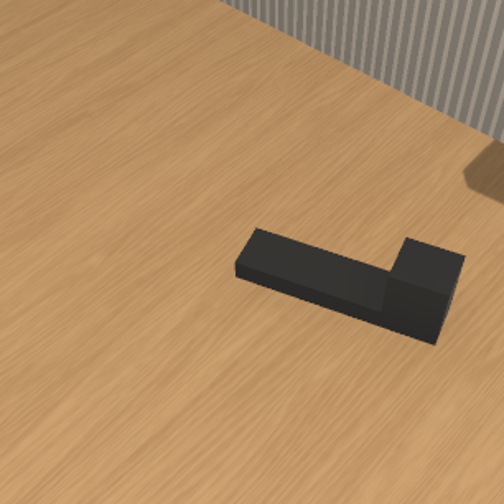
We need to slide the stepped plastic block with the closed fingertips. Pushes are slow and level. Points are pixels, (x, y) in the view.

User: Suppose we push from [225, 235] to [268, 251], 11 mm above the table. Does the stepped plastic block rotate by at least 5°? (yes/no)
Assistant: no

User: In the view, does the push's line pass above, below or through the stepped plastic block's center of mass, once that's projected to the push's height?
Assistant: Through it

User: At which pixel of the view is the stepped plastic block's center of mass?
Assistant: [372, 284]

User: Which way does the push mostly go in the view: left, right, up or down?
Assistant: right
